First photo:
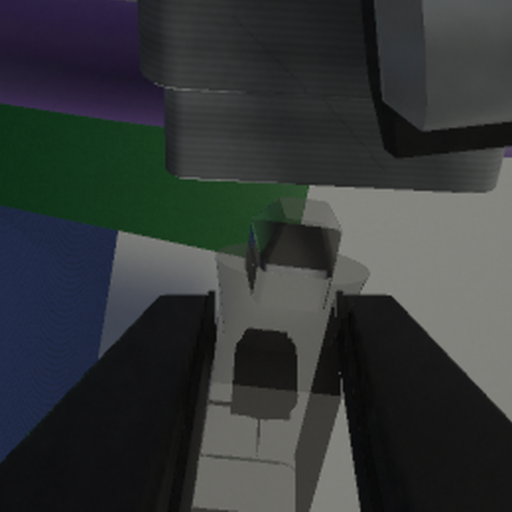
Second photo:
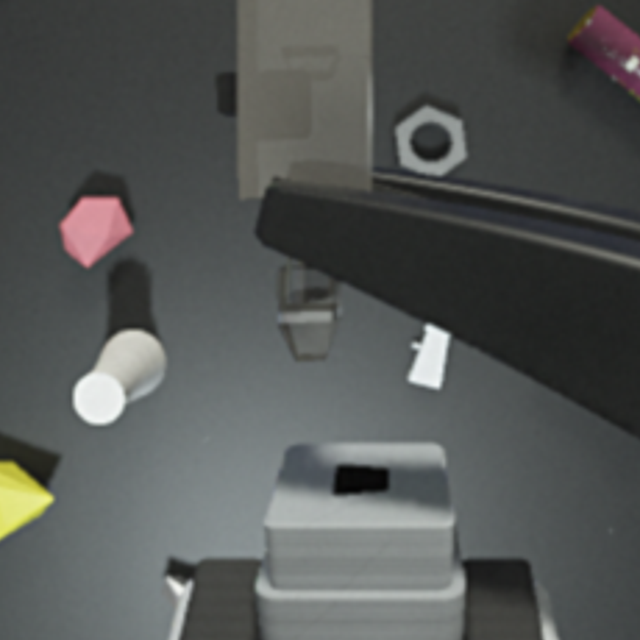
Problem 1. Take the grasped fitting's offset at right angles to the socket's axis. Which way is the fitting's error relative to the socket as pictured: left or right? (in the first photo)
Left
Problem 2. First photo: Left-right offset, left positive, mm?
0.9 mm
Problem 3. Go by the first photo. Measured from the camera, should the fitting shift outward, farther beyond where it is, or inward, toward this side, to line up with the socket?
Inward
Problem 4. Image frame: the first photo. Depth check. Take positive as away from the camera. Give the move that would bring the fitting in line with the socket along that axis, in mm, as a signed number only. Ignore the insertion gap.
-5.2
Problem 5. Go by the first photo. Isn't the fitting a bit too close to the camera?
No
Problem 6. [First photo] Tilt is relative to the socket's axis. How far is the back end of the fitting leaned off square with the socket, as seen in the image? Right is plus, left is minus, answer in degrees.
-5°
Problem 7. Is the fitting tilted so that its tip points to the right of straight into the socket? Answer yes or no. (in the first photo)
yes
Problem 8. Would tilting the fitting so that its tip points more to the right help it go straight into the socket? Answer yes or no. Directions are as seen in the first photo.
no
